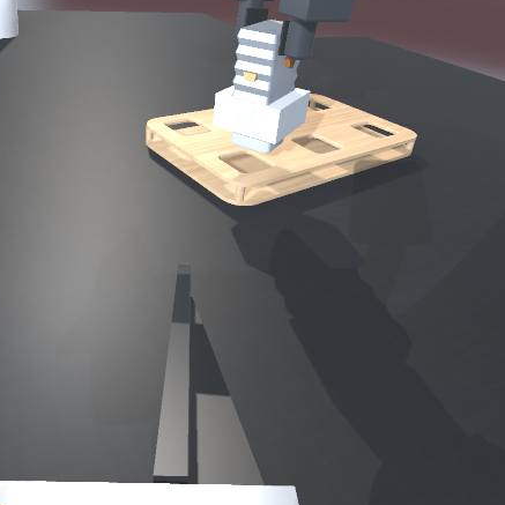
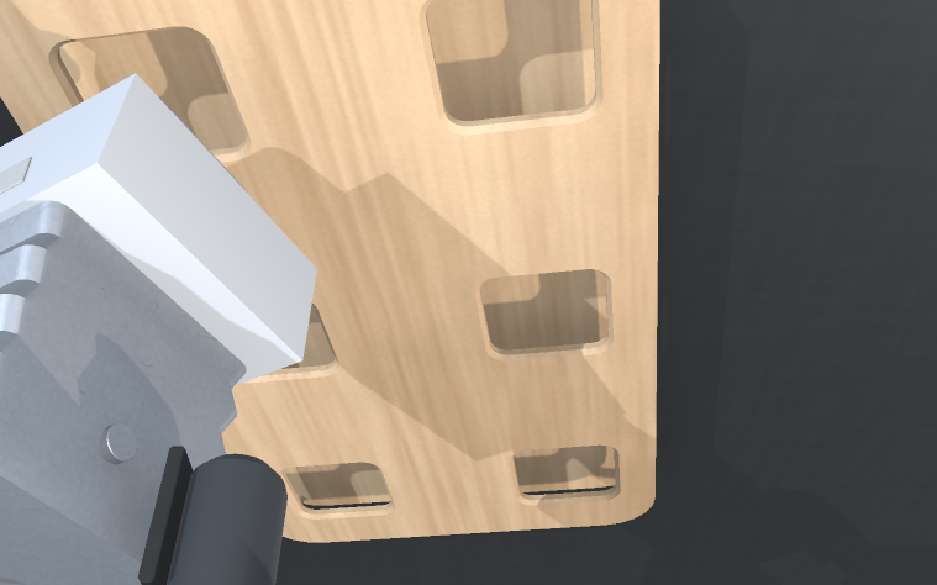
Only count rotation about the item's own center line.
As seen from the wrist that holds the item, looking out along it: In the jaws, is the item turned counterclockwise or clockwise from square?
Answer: Counterclockwise
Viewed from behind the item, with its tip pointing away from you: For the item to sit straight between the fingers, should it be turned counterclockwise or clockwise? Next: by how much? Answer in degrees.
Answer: 30° clockwise
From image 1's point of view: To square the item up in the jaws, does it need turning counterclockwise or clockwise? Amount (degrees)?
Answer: 30° clockwise
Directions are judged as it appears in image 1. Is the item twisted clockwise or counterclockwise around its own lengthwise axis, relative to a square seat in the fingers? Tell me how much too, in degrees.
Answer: 30° counterclockwise
